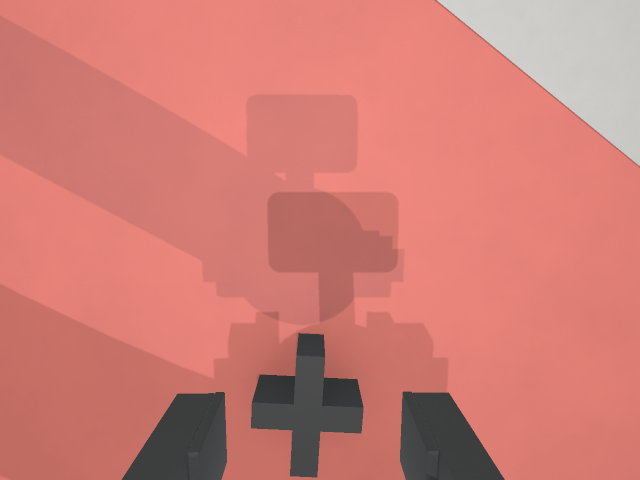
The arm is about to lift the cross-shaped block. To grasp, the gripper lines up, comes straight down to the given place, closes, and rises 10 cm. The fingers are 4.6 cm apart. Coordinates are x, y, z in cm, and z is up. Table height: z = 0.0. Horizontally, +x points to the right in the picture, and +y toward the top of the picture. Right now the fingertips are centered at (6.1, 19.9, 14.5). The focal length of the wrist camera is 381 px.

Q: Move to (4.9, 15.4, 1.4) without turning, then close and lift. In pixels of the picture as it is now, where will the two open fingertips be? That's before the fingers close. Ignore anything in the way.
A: (257, 359) and (331, 359)

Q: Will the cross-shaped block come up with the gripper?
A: Yes

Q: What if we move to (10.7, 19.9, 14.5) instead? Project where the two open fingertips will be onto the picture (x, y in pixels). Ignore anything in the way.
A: (398, 425) and (570, 424)
